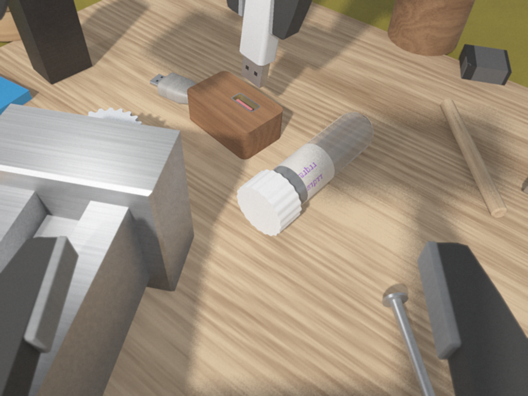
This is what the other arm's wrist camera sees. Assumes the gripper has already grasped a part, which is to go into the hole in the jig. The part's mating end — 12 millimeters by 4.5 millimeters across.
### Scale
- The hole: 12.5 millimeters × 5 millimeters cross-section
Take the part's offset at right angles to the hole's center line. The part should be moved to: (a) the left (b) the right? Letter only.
a
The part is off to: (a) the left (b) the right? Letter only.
b
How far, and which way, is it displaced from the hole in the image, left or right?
3 mm right
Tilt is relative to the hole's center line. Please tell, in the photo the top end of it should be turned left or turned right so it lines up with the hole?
left
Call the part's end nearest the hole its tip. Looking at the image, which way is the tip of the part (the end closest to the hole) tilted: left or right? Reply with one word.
left
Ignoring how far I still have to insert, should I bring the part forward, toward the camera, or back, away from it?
I should bring it forward.
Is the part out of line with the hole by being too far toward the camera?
No
